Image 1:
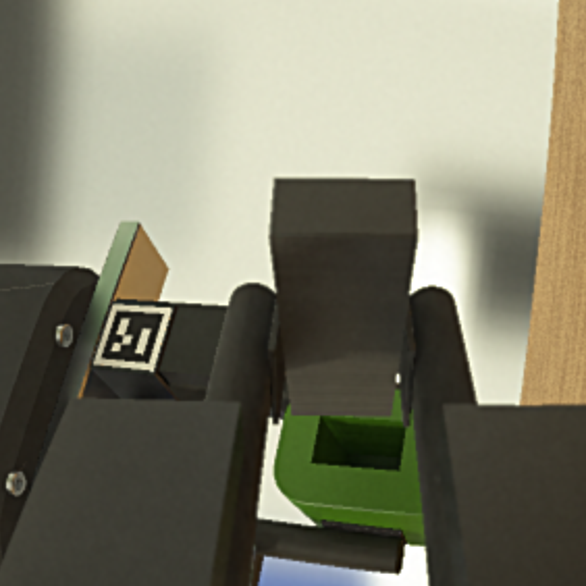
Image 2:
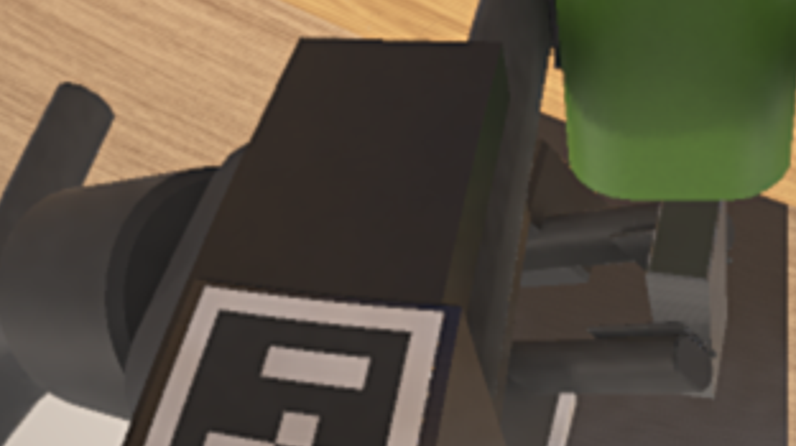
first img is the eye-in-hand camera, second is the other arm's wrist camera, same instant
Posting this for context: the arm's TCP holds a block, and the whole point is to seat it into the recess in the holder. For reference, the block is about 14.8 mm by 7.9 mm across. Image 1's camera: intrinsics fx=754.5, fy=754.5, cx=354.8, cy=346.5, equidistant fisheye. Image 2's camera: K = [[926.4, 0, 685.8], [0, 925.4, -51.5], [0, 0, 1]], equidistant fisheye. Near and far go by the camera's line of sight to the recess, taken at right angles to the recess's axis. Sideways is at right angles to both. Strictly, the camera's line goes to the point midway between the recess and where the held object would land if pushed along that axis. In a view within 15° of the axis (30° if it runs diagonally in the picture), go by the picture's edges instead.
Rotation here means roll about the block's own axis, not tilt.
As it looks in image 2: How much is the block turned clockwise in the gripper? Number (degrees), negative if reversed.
0
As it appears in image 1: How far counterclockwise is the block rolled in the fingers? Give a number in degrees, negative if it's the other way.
0
